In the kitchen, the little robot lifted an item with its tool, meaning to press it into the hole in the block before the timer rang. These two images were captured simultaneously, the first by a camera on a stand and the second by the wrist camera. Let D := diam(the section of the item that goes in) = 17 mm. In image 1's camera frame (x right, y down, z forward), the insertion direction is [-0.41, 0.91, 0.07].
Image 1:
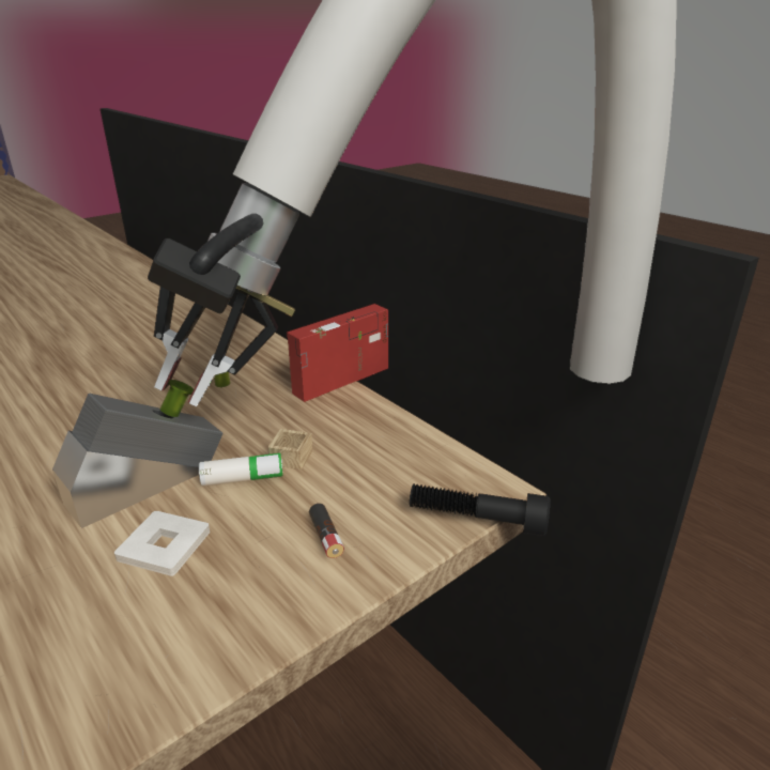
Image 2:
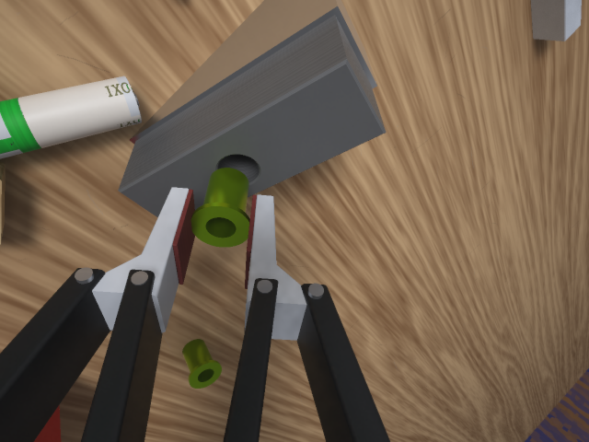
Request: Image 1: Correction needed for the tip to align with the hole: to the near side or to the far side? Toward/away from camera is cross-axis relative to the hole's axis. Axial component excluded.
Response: near side
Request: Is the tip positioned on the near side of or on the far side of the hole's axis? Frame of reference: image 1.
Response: far side
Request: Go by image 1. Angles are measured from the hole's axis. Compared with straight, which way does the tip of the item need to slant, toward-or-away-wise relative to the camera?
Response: Toward the camera
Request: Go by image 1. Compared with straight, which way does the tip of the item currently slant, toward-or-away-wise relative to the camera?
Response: Away from the camera
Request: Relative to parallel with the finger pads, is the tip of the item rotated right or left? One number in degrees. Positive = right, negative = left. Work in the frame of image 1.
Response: 0
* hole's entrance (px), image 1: (163, 413)
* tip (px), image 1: (169, 412)
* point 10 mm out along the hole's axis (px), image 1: (167, 403)
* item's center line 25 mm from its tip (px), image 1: (181, 387)
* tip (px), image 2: (229, 183)
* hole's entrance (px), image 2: (238, 171)
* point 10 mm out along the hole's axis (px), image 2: (237, 188)
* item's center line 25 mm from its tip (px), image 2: (221, 225)
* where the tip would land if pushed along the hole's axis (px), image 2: (229, 180)
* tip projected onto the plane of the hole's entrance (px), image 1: (168, 414)
